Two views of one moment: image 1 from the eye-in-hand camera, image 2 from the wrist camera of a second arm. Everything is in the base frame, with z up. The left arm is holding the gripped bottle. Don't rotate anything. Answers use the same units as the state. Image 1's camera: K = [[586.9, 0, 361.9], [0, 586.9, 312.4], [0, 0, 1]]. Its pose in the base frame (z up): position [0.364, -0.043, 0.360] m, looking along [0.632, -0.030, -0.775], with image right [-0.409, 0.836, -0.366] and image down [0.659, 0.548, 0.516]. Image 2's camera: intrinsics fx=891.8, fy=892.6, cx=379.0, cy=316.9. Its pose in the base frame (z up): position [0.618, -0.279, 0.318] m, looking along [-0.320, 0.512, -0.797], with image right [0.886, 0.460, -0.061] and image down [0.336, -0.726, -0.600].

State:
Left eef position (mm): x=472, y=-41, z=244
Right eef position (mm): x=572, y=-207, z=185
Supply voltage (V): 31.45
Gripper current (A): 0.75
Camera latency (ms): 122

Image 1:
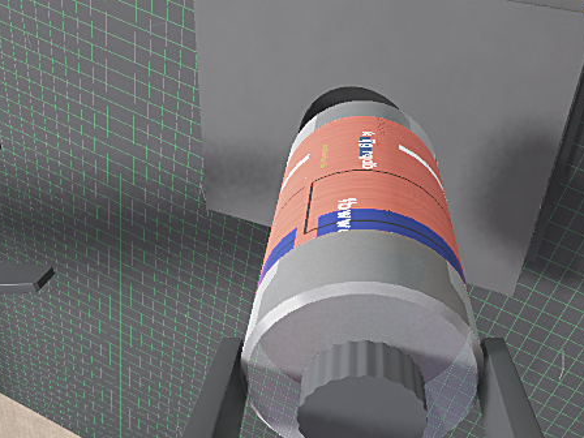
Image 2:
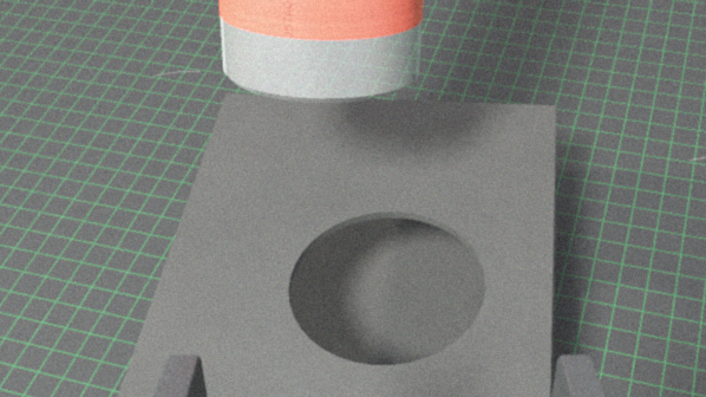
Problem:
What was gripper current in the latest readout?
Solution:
0.75 A
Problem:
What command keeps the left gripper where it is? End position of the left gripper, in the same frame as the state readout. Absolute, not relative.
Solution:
x=472, y=-41, z=244
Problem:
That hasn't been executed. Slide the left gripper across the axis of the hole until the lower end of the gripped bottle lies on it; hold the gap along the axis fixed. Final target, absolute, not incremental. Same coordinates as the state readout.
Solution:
x=501, y=-61, z=244
